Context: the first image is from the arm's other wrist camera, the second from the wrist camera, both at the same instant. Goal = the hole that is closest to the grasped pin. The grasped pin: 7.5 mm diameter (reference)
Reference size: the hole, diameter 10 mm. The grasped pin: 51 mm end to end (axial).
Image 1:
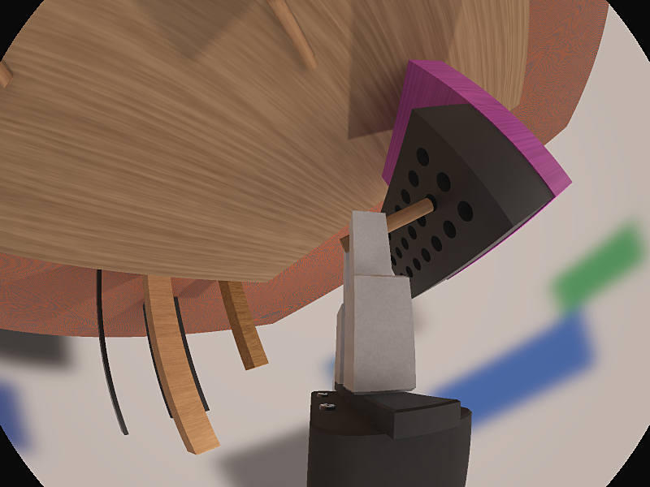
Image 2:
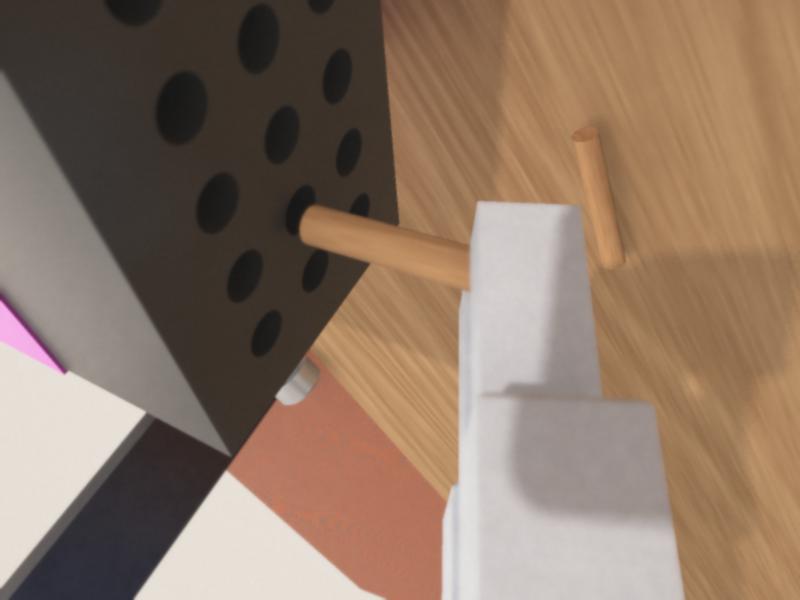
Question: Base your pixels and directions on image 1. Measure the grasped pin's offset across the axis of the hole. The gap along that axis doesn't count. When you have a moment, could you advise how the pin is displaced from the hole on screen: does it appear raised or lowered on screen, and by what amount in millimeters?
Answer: Lowered, 0.6 mm

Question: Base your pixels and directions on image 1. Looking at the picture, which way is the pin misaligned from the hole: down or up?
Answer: Down

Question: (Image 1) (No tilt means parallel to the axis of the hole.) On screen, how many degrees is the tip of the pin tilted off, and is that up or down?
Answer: 3°, up

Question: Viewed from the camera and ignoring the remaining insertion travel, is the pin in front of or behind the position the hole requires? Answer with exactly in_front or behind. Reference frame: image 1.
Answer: in_front

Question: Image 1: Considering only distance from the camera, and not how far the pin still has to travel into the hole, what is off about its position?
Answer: It is too close to the camera

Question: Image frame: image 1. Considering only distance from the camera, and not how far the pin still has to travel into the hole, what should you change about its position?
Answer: Move it farther from the camera

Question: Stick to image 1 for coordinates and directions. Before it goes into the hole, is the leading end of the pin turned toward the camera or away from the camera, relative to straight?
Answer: toward

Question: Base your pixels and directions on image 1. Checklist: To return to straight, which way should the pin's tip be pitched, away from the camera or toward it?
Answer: The tip should be pitched 7° away from the camera.
